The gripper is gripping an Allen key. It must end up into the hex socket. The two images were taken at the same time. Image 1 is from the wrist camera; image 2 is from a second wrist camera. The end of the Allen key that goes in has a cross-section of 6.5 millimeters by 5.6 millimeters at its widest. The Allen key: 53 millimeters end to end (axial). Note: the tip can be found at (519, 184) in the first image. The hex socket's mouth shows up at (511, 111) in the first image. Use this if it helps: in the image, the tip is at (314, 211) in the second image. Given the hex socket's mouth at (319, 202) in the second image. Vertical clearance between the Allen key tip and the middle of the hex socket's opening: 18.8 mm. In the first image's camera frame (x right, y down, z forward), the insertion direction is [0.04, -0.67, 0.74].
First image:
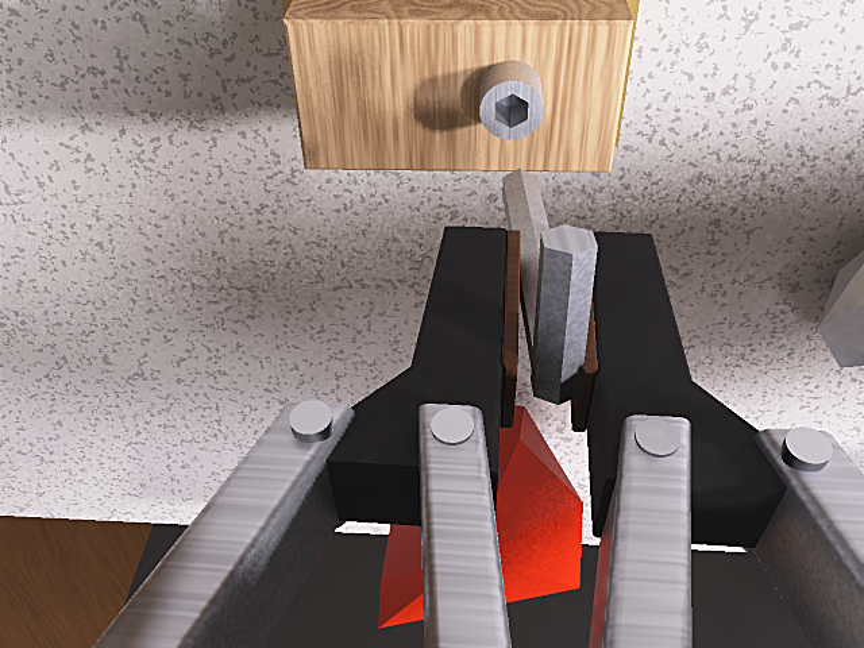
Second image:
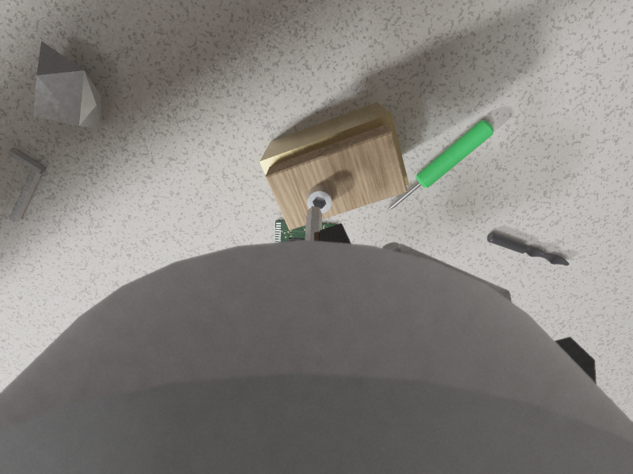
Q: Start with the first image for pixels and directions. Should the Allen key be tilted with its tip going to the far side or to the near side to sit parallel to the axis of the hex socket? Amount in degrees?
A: near side, 6.3°
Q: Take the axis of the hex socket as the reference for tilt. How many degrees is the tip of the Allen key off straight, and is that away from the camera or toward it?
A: 6.3°, away from the camera
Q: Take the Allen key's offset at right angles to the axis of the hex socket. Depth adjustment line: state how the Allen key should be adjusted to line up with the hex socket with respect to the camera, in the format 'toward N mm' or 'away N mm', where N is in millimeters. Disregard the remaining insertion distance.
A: toward 4.0 mm
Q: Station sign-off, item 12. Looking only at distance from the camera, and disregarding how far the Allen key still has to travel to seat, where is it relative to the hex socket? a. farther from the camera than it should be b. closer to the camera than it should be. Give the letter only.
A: a
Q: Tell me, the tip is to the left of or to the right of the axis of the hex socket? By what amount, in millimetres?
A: right, 0.6 mm
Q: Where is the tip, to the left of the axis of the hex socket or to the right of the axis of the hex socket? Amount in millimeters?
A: right, 0.6 mm
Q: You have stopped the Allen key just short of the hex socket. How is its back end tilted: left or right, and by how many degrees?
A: Right, 3.7°
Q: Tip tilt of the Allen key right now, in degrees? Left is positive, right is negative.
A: +3.7°
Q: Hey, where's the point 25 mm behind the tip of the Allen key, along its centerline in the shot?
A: (534, 259)
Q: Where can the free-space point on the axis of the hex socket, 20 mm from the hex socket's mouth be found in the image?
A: (514, 168)
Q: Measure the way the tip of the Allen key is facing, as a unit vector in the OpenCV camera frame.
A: [-0.01, -0.58, 0.82]
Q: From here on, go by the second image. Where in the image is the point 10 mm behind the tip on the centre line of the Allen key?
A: (313, 224)
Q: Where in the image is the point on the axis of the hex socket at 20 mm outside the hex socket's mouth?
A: (319, 220)
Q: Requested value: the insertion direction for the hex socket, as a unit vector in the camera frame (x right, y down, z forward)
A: [0.00, -0.46, 0.89]
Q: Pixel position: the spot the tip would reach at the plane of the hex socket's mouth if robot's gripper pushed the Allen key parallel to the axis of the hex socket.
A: (314, 196)
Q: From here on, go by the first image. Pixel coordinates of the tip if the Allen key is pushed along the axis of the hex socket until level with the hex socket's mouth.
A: (515, 130)
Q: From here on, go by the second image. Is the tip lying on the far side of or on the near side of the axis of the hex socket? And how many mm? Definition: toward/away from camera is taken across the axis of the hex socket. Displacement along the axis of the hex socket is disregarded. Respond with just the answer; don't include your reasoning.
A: near side, 3.4 mm
